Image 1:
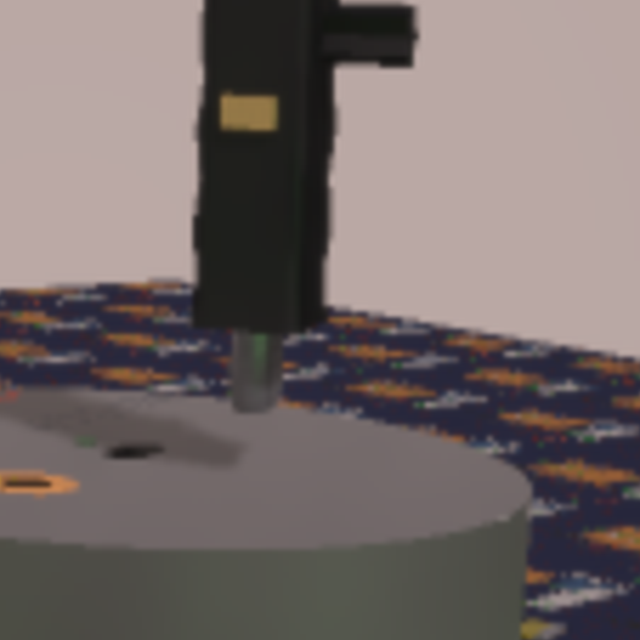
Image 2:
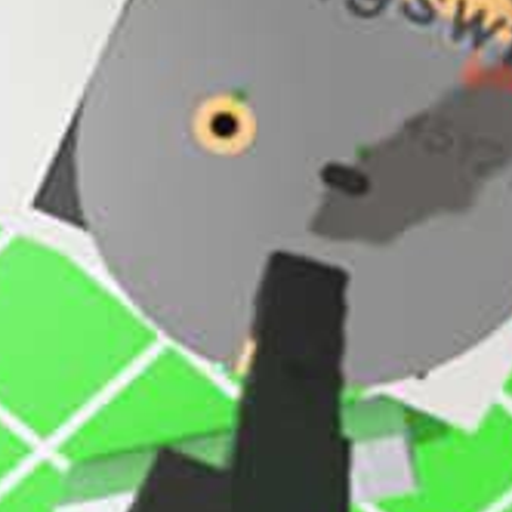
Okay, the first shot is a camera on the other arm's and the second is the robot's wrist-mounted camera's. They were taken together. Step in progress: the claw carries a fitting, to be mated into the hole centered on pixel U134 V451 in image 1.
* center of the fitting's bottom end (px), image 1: (255, 408)
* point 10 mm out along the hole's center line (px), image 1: (139, 344)
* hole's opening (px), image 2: (345, 180)
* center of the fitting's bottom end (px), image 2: (304, 264)
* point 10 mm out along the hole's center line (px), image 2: (346, 210)
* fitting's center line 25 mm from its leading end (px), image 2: (293, 357)
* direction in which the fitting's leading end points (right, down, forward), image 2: [0.05, -0.26, 0.96]
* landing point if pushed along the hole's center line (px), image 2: (304, 245)
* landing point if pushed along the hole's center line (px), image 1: (251, 470)

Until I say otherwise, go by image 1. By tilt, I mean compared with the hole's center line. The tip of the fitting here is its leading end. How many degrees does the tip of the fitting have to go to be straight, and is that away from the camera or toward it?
2°, toward the camera

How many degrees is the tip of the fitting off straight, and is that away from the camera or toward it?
2°, away from the camera

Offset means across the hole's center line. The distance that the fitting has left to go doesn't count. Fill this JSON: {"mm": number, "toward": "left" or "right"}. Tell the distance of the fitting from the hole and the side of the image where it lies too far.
{"mm": 10.8, "toward": "right"}

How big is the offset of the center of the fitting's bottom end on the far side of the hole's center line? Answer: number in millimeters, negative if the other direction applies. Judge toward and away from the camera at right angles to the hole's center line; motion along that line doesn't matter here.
-6.0

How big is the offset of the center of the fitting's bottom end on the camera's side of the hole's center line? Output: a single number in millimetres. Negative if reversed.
6.0

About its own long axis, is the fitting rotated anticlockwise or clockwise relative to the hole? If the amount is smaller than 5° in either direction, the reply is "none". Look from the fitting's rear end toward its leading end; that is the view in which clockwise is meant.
anticlockwise

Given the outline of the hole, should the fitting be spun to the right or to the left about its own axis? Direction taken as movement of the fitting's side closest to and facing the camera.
left

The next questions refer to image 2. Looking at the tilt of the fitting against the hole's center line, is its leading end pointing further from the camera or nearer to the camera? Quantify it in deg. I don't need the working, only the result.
further, 1°
